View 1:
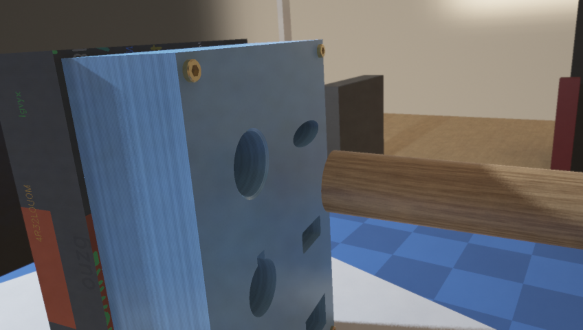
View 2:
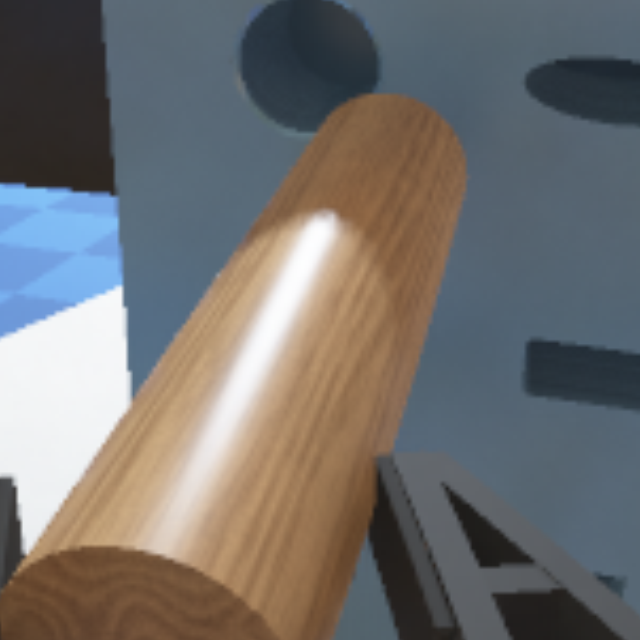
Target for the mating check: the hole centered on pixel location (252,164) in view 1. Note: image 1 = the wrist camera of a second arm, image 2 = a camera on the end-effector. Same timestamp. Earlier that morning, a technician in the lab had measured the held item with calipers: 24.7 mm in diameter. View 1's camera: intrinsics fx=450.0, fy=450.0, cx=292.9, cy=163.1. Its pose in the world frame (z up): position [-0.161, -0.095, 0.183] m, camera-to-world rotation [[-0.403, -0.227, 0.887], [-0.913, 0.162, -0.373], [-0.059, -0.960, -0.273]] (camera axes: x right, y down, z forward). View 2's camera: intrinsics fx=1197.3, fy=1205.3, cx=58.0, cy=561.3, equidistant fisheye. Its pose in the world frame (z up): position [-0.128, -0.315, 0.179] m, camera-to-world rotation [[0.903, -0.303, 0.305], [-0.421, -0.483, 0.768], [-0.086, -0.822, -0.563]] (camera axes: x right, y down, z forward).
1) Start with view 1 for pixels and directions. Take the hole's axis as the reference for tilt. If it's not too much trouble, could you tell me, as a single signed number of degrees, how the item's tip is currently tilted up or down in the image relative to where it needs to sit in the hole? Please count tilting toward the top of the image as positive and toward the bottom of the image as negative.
+2.2°

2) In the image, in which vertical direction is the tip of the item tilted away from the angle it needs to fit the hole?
Up

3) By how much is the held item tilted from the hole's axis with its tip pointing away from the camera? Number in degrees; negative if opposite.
-0.8

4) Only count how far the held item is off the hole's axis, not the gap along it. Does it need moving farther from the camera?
No.
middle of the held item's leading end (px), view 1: (332, 181)
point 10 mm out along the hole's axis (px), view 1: (276, 165)
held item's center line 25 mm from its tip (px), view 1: (395, 188)
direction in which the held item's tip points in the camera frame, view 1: [-0.92, -0.10, 0.39]
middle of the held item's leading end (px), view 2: (388, 169)
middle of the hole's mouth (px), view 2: (307, 65)
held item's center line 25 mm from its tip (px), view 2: (362, 225)
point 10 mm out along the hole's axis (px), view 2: (295, 77)
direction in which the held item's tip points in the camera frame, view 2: [0.38, -0.58, 0.72]
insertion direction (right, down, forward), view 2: [0.38, -0.55, 0.74]
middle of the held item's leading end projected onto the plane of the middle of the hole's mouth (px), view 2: (408, 131)
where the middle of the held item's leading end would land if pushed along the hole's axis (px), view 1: (275, 176)
